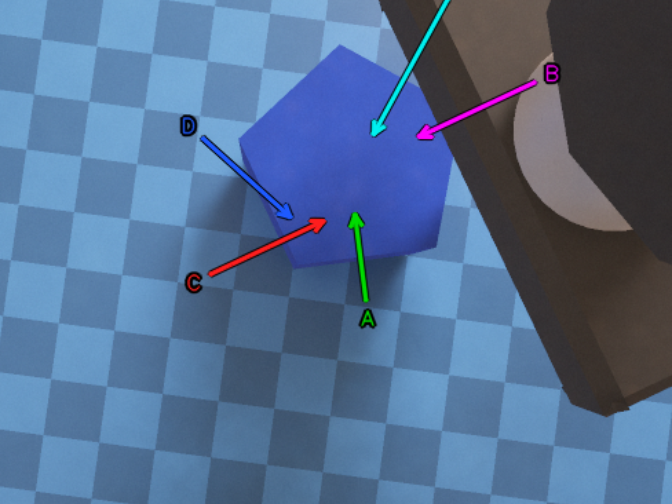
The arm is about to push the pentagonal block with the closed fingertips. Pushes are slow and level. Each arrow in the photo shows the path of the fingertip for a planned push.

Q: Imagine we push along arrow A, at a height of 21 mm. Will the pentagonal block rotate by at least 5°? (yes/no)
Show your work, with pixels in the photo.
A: The push goes from [365, 300] to [354, 214].
In the photo, it goes mostly up.
The center of mass is at [348, 171].
The push's line passes through the center of mass.
Pushing up, through the center of mass, slides it with almost no turn.
Answer: no
